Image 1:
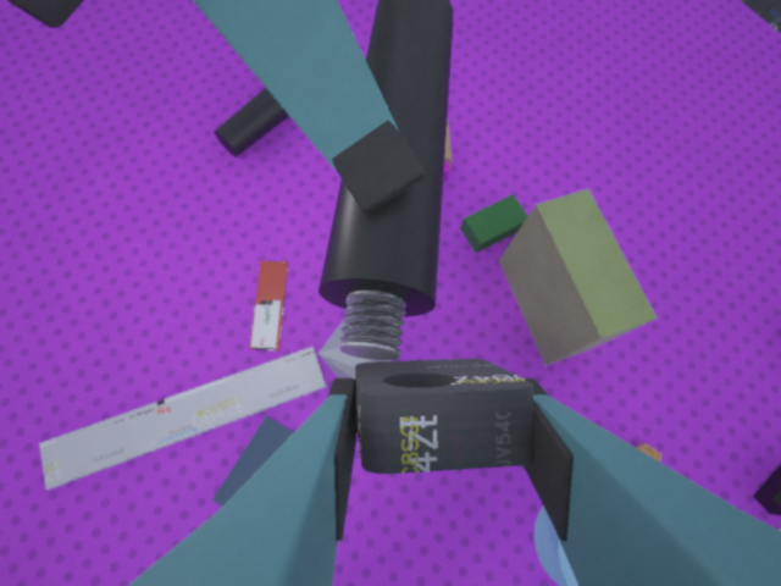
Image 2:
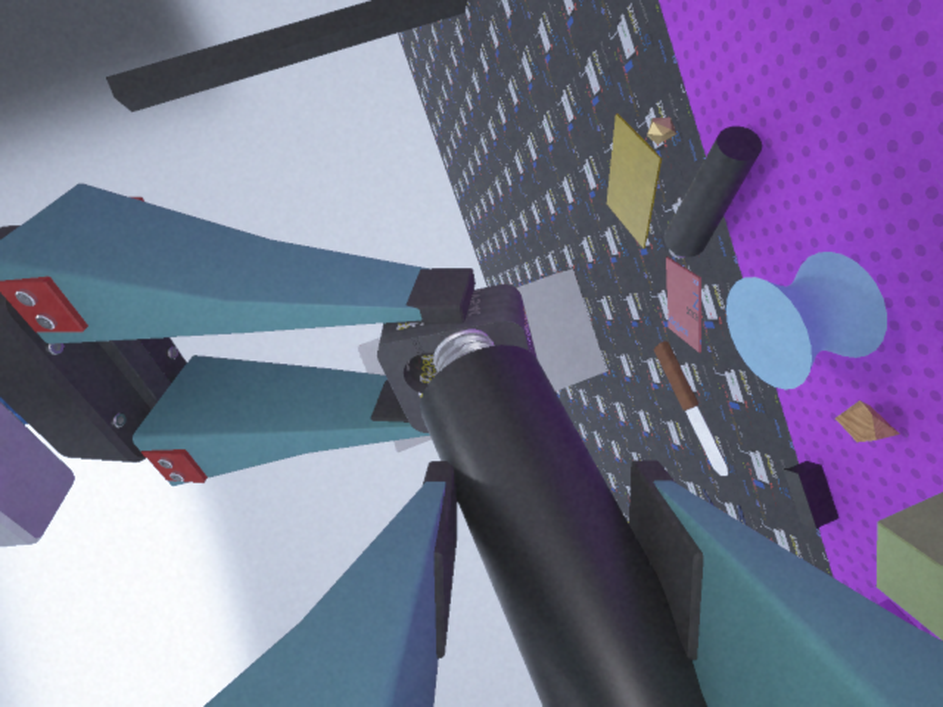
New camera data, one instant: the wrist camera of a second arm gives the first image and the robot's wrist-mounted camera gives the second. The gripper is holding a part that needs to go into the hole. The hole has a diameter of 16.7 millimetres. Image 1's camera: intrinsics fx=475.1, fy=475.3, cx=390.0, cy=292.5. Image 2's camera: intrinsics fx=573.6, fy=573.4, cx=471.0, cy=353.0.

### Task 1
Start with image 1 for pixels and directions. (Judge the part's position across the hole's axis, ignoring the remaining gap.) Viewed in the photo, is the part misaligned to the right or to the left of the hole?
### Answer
Left

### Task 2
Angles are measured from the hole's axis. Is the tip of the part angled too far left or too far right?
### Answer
Too far left

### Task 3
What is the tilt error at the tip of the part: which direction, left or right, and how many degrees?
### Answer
Left, 8°

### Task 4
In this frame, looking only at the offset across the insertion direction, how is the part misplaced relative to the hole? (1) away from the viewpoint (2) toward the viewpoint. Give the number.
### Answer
1

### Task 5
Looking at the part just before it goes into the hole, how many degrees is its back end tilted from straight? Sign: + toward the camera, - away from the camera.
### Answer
-20°

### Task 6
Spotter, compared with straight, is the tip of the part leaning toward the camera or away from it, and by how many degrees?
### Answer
Toward the camera, 20°

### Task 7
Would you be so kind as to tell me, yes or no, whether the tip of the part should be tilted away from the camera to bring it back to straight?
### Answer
Yes
